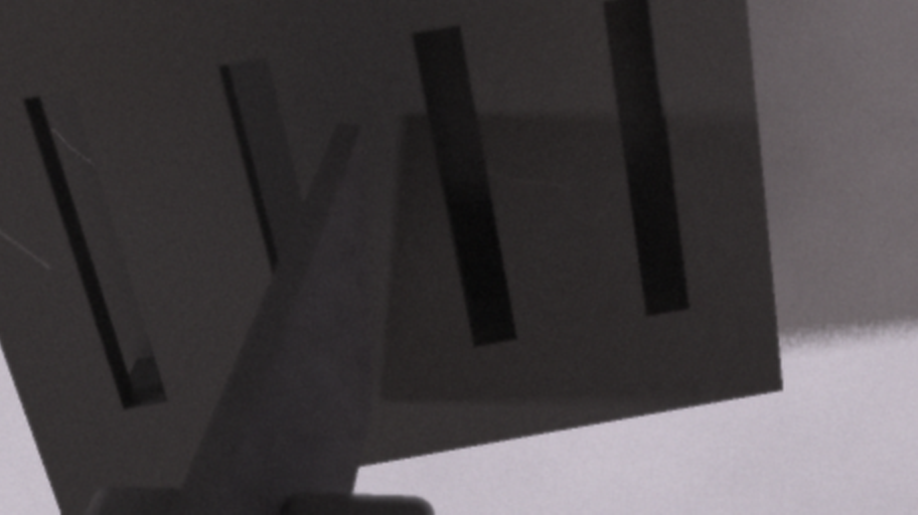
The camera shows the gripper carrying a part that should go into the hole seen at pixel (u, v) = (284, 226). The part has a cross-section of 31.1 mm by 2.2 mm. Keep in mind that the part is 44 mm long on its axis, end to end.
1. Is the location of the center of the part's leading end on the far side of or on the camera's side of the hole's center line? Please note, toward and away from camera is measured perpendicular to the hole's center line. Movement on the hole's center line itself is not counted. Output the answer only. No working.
far side
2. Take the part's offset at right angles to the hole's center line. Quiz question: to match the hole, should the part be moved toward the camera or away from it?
Toward it
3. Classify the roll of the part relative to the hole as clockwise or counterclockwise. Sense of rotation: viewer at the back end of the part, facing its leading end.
clockwise
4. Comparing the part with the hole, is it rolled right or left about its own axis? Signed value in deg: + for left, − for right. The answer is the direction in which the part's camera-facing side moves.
-10
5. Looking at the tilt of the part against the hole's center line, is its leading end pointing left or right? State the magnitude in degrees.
right, 5 degrees
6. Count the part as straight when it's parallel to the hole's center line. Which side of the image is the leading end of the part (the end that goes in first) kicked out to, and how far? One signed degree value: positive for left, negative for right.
-5°
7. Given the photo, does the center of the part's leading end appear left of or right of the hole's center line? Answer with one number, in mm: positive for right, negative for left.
+7
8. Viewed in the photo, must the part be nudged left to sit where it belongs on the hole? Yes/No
Yes
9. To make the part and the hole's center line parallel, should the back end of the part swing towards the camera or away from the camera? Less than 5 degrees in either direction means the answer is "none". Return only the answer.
none
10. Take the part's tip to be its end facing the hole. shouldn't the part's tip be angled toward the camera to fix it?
no
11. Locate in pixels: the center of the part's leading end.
(356, 274)
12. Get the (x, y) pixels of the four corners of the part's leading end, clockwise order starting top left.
(338, 123), (362, 123), (372, 410), (349, 409)
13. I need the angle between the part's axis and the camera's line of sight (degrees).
36 degrees
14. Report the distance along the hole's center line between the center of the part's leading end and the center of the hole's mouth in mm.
2 mm
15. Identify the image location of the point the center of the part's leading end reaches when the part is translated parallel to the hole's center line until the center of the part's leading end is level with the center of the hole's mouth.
(357, 264)
